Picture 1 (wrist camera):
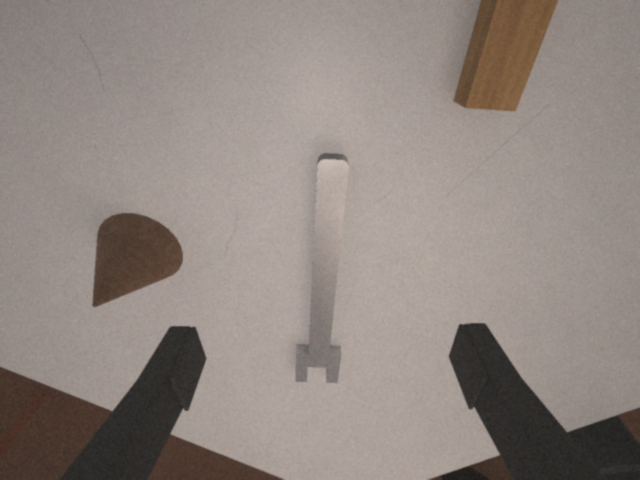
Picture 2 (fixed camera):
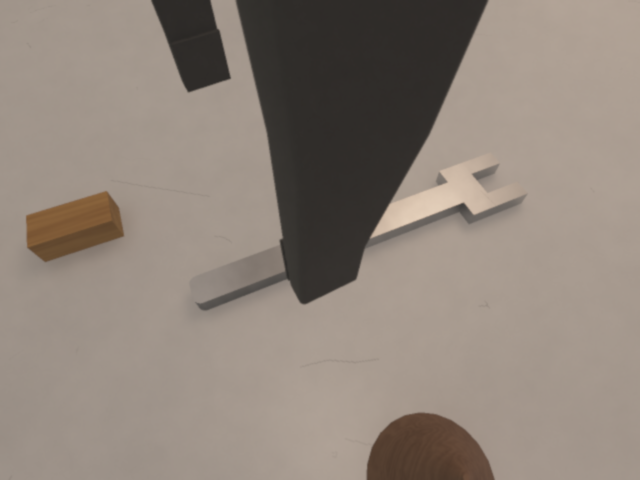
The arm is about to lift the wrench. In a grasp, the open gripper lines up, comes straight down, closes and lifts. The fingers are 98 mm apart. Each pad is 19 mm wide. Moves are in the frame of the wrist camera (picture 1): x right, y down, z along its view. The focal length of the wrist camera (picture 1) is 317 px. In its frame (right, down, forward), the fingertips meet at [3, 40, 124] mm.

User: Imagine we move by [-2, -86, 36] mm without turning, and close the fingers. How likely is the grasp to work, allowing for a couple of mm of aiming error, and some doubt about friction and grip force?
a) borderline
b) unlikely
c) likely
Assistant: b

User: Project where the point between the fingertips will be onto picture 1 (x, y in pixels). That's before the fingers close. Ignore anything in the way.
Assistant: [321, 146]

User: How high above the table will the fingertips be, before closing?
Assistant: 9 mm
